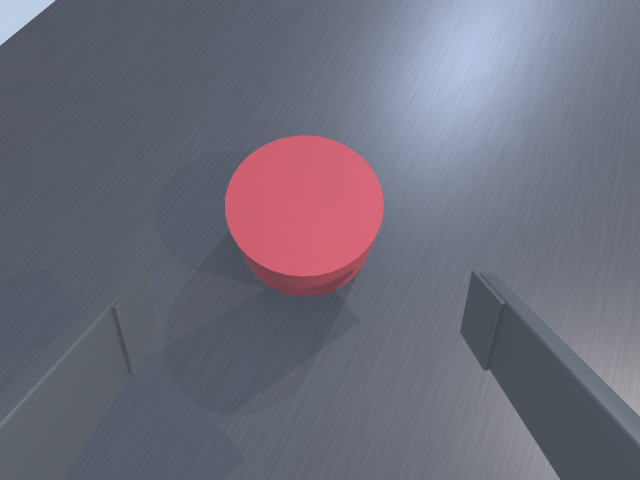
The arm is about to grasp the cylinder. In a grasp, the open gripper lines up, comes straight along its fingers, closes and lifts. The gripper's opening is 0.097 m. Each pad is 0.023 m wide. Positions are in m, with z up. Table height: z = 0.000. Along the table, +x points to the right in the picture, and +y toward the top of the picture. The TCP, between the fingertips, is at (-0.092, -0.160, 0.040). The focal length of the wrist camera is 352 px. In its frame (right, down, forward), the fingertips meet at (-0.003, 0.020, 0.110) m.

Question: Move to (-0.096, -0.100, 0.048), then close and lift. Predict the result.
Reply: The fingers miss it, and close on air.
